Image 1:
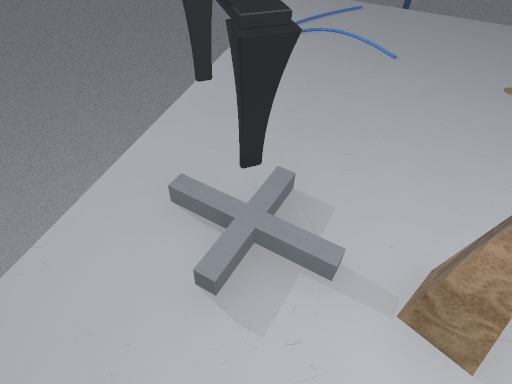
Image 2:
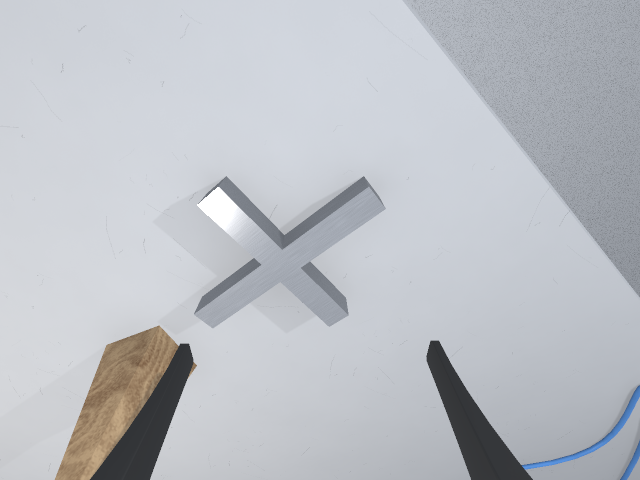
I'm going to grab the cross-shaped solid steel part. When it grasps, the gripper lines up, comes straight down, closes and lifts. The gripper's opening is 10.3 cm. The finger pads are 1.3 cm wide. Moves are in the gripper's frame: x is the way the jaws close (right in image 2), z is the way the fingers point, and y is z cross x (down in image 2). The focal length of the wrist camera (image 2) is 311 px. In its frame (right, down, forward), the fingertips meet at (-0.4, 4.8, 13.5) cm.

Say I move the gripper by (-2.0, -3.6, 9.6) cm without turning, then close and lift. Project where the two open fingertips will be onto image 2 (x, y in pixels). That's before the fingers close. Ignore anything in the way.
(199, 193) and (359, 193)

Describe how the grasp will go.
A finger hits the cross-shaped solid steel part on the way in.

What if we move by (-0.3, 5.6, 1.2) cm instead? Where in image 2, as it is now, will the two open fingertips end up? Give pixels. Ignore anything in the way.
(212, 404) and (397, 401)

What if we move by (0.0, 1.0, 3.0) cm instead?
(214, 319) and (406, 317)

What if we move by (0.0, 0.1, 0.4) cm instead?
(194, 346) and (425, 343)

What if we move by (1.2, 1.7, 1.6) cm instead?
(233, 349) and (435, 346)

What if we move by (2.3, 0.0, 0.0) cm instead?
(245, 351) and (480, 348)

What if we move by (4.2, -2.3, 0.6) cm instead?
(288, 299) and (532, 297)

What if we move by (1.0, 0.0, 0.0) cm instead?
(215, 351) and (451, 348)

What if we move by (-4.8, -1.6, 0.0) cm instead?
(62, 326) and (319, 323)
